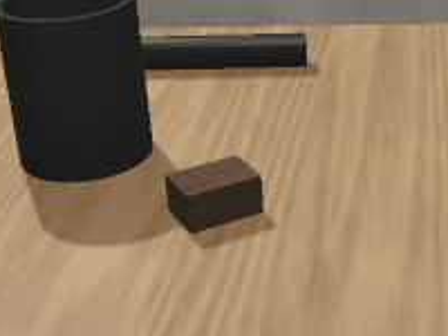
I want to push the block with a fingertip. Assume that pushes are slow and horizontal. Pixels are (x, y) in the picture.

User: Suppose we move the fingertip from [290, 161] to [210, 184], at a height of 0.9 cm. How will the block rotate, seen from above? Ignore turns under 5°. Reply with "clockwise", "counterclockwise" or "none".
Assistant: counterclockwise
